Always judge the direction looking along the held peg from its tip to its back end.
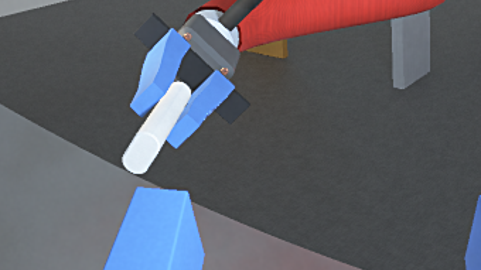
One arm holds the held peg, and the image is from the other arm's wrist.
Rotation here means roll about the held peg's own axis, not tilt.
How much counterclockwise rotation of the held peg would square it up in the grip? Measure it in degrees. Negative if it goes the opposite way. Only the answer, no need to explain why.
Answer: -11
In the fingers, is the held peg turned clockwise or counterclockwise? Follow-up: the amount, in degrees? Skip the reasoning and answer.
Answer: 11 degrees counterclockwise
